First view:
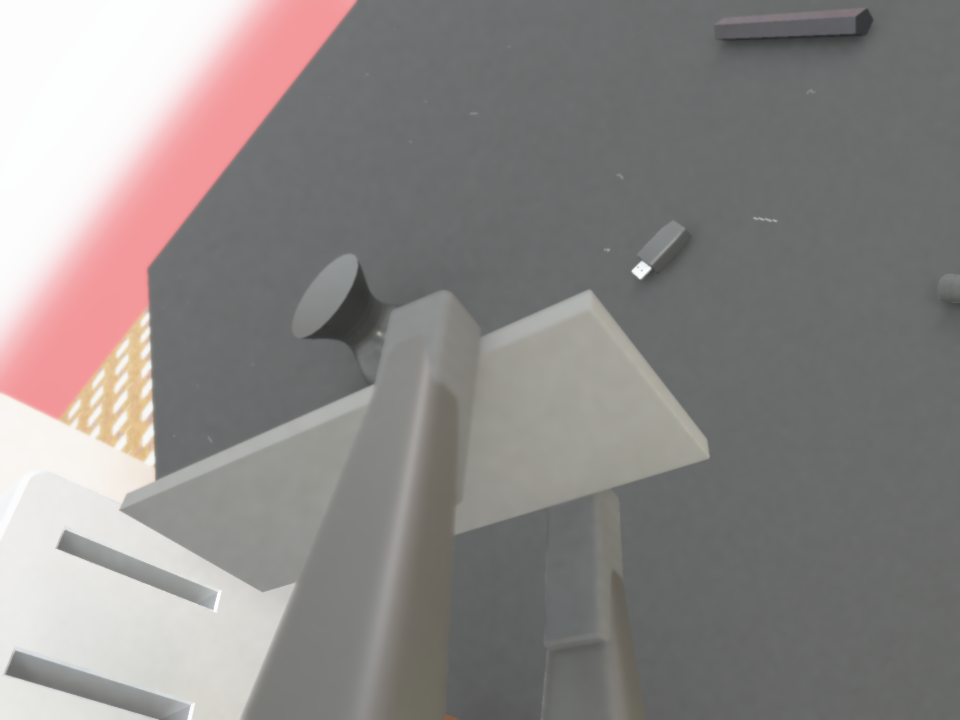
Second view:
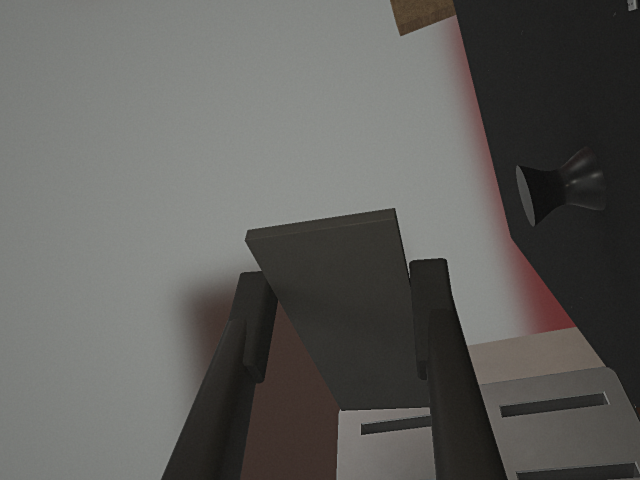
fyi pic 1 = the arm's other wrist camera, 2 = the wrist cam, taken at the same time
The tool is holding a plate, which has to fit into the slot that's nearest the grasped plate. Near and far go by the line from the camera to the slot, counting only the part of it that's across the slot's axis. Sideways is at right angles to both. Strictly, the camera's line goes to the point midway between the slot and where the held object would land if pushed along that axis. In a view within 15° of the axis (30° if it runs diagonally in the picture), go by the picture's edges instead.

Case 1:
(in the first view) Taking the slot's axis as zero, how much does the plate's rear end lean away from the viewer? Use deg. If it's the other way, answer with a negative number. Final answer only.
0
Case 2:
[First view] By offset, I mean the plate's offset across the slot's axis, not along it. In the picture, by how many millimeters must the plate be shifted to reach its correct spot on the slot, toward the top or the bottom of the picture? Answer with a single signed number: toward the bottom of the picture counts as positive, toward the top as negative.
-1.6 mm
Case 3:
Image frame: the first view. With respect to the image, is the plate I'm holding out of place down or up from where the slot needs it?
down
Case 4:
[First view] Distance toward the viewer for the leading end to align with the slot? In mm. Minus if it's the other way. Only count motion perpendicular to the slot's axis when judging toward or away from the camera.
-3.0
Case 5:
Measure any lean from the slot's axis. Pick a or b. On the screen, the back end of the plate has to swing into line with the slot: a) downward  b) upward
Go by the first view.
b
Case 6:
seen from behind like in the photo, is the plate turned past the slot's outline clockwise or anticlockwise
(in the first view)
clockwise
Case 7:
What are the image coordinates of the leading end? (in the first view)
(197, 546)
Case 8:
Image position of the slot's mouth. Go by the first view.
(144, 571)
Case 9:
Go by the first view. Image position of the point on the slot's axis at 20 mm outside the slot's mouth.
(199, 535)
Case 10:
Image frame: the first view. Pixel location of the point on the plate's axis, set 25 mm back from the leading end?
(289, 512)
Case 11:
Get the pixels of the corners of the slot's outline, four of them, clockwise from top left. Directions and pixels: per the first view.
(66, 528), (219, 591), (214, 609), (58, 547)
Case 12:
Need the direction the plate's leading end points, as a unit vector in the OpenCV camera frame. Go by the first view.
[-0.81, 0.34, 0.47]
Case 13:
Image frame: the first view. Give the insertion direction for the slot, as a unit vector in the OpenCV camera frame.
[-0.74, 0.48, 0.48]
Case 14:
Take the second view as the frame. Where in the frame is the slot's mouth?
(403, 423)
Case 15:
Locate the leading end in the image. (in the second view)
(387, 404)
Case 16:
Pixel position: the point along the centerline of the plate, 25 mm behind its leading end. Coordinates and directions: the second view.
(374, 372)
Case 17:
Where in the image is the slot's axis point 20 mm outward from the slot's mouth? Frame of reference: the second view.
(389, 398)
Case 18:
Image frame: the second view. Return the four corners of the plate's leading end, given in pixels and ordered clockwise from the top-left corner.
(341, 402), (434, 398), (435, 407), (341, 411)
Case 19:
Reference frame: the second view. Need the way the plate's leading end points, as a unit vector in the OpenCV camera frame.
[0.27, 0.67, 0.69]
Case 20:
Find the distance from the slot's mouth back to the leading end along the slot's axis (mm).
21.7
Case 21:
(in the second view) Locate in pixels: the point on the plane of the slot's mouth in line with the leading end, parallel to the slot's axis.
(403, 431)
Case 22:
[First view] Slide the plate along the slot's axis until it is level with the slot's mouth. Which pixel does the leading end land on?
(137, 585)
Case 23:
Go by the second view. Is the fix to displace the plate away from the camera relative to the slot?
Yes
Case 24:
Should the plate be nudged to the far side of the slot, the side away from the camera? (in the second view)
Yes
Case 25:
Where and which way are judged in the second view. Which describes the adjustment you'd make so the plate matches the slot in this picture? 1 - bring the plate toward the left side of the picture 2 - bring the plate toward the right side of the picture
2
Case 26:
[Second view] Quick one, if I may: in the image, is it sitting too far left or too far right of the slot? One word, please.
left
